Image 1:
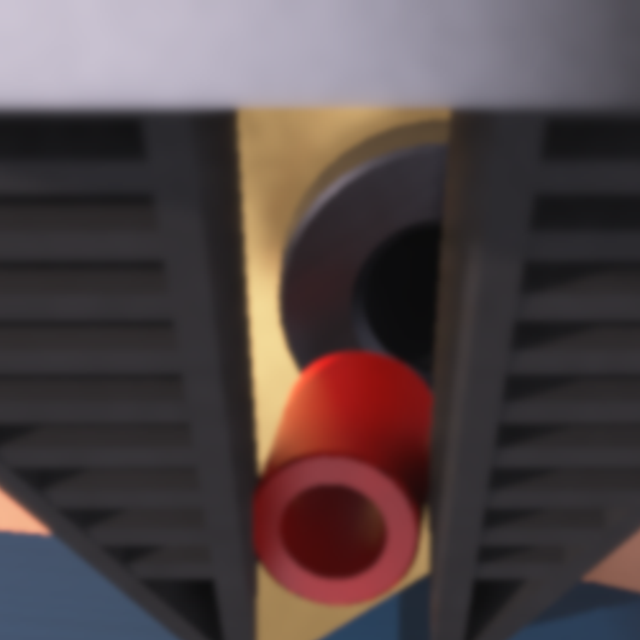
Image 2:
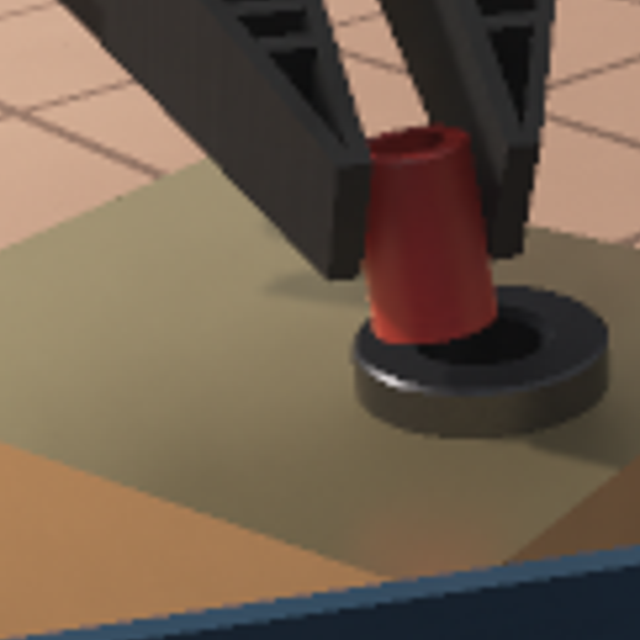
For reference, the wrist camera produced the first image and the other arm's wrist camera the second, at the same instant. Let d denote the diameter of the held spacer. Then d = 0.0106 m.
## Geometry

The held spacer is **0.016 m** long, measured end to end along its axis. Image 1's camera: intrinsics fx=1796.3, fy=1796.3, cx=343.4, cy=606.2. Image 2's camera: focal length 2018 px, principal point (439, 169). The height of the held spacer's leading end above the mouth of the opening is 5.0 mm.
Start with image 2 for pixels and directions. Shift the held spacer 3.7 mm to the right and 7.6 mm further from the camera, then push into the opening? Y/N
No. Swing the held spacer's tail end 6 deg to the right and 4 deg nearer to the camera, pivoting on its leading end. Then make that move, and push it straight in.
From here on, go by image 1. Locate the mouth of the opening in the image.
(445, 306)
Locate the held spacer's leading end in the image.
(361, 424)
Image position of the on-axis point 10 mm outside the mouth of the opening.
(447, 377)
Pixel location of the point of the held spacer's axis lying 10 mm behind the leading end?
(344, 490)
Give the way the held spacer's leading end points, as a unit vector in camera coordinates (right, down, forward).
[0.12, -0.50, 0.86]
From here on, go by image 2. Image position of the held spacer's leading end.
(436, 320)
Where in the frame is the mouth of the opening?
(480, 334)
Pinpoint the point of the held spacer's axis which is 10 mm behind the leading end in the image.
(416, 208)
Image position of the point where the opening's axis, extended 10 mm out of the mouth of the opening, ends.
(474, 230)
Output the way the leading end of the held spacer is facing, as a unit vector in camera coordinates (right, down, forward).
[0.16, 0.95, 0.27]
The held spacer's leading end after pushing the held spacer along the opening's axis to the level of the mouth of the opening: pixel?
(439, 373)
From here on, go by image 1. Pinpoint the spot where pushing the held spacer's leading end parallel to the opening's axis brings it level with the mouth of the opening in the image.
(362, 388)
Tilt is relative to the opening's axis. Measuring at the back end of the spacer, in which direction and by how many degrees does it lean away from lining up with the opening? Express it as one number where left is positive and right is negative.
+5°
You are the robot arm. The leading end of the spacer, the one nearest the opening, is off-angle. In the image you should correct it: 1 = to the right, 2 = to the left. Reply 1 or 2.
2
